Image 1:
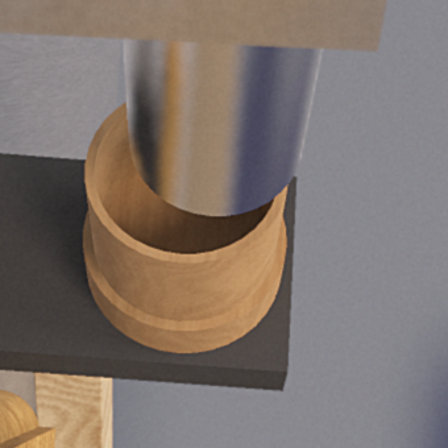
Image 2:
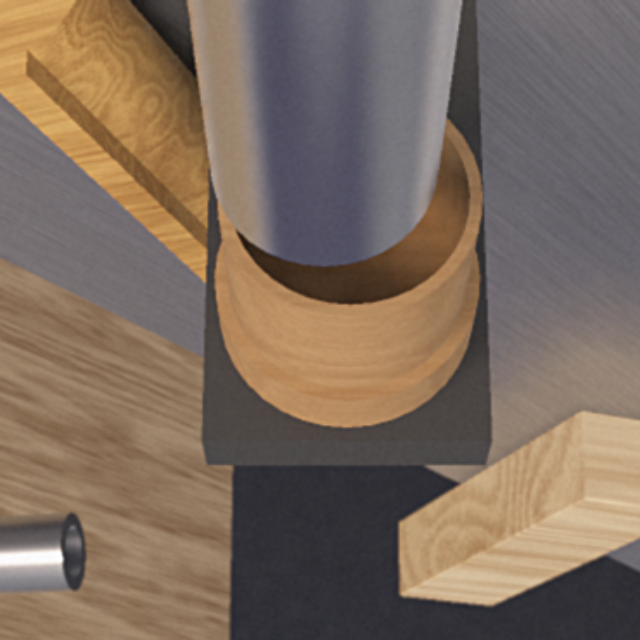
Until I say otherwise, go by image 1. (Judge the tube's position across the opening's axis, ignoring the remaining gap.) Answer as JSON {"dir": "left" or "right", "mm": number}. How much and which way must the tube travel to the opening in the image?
{"dir": "left", "mm": 4.7}
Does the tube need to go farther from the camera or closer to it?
Farther from the camera, by 3.6 mm.
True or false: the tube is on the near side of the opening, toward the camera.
True
